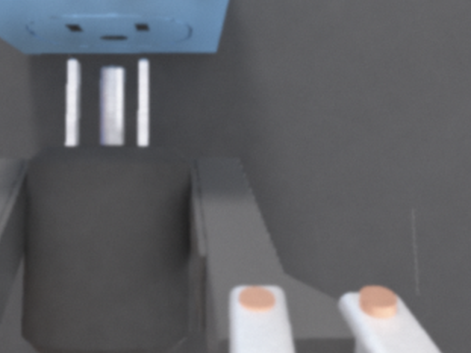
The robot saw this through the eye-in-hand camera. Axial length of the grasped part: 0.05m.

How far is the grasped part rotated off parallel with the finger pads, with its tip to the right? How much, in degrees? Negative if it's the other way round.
0
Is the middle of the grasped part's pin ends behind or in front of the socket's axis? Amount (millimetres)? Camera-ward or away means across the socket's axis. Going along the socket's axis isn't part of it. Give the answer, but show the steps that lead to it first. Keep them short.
Tip at (110, 64), socket at (111, 32)
Gap along the axis ≈ 6.3 mm
Pushed straight in, it lands at (111, 31)
Its miss has a component of 1.3 px toward the viewer
Scale that way ≈ 0.94 px/mm
Offset = 1.3 / 0.94 = 1.4 mm
So: In front, 1.4 mm
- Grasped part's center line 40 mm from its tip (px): (107, 285)
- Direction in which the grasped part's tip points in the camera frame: [0.00, -0.98, 0.19]
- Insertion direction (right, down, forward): [0.00, -0.98, 0.22]
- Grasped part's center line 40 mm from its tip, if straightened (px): (107, 286)
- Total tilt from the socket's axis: 2 deg
